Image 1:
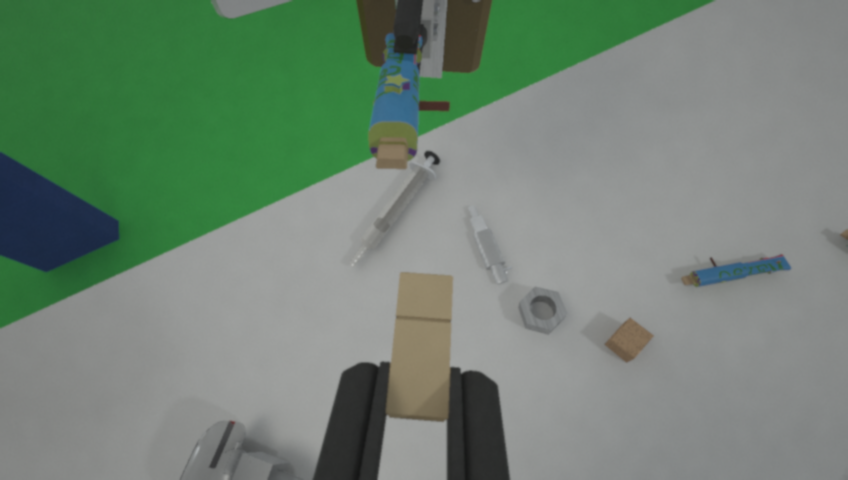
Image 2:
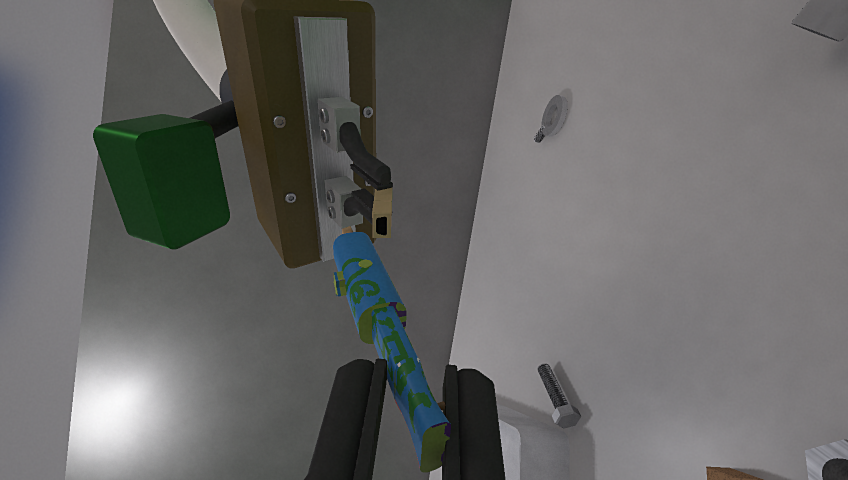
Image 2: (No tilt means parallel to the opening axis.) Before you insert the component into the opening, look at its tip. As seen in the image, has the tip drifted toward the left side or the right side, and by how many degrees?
The left side, 17 degrees

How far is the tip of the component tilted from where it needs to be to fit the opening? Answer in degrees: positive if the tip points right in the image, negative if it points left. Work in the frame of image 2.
-17°

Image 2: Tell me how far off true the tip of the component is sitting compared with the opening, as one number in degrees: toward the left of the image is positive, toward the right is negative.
17°

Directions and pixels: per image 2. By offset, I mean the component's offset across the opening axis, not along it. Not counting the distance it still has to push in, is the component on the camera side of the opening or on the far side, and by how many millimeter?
On the camera side, 7 mm.

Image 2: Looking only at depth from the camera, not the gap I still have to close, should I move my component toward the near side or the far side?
Toward the far side.

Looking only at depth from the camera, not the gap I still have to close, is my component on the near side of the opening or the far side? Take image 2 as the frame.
It's on the near side.

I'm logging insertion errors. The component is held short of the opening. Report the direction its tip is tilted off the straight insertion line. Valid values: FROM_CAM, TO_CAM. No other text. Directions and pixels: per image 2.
FROM_CAM

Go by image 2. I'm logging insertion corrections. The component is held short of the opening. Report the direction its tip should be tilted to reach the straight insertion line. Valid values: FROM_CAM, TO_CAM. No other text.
TO_CAM

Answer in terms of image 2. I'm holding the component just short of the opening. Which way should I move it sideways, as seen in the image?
Right.

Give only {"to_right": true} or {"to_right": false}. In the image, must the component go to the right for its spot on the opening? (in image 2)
{"to_right": true}
